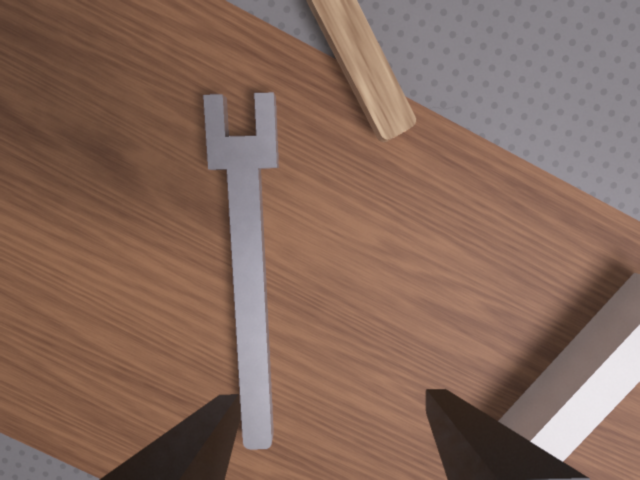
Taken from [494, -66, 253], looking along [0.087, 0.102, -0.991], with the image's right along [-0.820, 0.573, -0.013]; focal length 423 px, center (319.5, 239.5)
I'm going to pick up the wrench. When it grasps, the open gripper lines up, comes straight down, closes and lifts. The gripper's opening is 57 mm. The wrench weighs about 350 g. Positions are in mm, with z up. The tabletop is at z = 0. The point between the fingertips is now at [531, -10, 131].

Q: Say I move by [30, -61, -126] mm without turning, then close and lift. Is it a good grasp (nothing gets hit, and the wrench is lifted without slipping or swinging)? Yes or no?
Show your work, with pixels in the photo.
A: Open fingertips: [180, 242] and [276, 239]
Their height above the table: 6 mm
Way in: clear.
The fingers overlap it by 5 mm from their tips.
Width at the pads: 17 mm
Once gripped, the pads press on it head-on.
Weight: about 350 g
Center of mass: [249, 263], 14 mm horizontally from the middle of where it's gripped
The pads can hold that.
Answer: Yes

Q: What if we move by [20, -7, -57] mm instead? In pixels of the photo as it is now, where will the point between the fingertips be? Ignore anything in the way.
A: [284, 346]

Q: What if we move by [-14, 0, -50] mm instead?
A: [358, 323]
